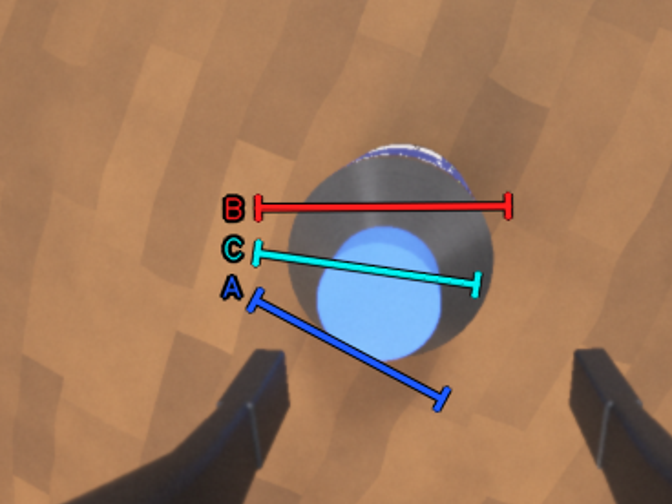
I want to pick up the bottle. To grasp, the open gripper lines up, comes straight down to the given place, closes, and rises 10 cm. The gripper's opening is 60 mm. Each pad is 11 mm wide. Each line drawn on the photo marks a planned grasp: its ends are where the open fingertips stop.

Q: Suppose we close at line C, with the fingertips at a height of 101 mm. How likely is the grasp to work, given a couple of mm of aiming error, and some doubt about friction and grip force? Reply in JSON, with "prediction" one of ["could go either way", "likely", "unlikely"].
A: {"prediction": "likely"}
